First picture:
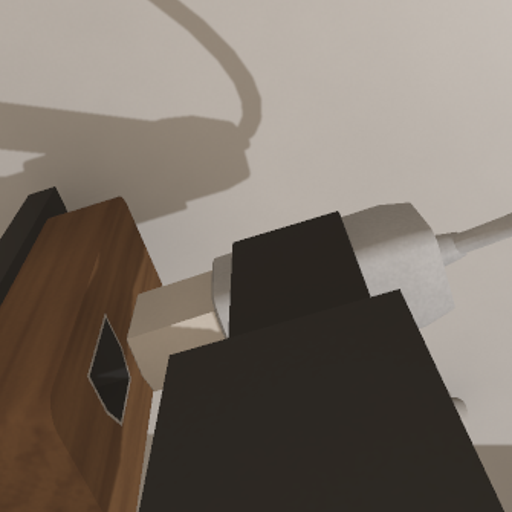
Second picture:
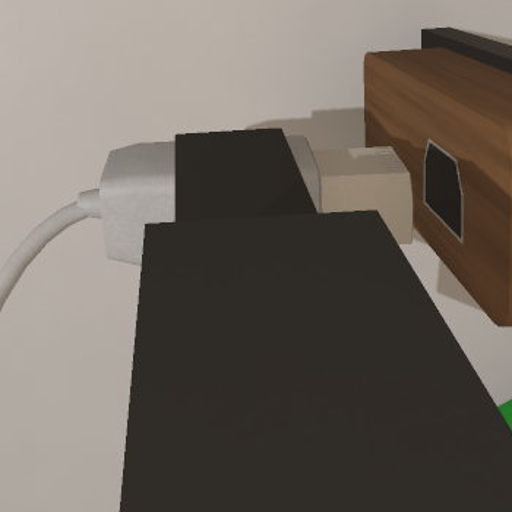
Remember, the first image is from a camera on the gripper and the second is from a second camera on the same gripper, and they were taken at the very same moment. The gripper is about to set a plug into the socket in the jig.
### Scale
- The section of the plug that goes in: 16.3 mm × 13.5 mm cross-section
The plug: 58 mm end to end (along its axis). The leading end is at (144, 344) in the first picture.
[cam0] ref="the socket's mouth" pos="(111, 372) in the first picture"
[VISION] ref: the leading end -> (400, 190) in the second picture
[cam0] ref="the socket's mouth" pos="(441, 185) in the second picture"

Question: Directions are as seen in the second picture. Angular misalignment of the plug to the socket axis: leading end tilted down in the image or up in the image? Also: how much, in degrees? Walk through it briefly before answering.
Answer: Leading end at (400, 190)
50 mm back along its center line: (149, 201)
If it were straight, that would be at (148, 205)
The difference has a component of 4.3 px up in the image
At about 5.14 px/mm, that's 4.3 / 5.14 = 0.8 mm
Its tail end leans asin(0.8 / 50) = 1° that way, so its leading end points down in the image
So: 1 degree down

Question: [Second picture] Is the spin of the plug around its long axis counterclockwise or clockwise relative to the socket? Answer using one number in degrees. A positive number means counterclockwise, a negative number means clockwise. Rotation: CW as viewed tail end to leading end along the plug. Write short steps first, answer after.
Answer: Across its leading end, its midline runs from (399, 220) to (400, 158)
Matched to the socket, that would run from (400, 222) to (399, 157)
So it's rolled about 6° clockwise
So: -6

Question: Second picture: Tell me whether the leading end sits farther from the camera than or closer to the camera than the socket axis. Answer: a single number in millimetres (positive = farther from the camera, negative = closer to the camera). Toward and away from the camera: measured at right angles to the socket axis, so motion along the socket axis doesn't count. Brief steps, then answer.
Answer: The second picture: leading end at (400, 190), socket at (441, 185)
The first picture: leading end at (144, 344), socket at (111, 372)
Let g be the gap along the axis, d the offset away from the second picture's camera, and s the offset downward in the second picture
s ≈ 0.4 mm
In the second picture it looks 7.7 mm out along the axis: 0.93 g + 0.36 d = 7.7
In the first picture it looks -3.3 mm across the axis (down is positive): -0.88 d - 0.48 s = -3.3
Solving: g = 6.9 mm, d = 3.5 mm
So: 3.5

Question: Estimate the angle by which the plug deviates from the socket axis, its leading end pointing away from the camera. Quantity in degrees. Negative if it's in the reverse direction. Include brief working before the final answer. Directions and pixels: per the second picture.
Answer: If it were straight, the plug would be seen about 72° from end-on
It's seen about 74° from end-on
Its tail end leans 74 - 72 = 2° farther from the camera, so its leading end points closer to the camera
So: -2

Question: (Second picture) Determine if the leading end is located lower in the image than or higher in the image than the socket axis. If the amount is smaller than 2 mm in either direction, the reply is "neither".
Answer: neither
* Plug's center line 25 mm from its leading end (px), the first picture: (266, 306)
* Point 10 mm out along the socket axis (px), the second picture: (389, 188)
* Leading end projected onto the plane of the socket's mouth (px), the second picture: (435, 188)
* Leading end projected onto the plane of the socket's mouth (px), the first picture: (111, 354)

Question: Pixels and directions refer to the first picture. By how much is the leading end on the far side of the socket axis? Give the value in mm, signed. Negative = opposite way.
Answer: 1.4
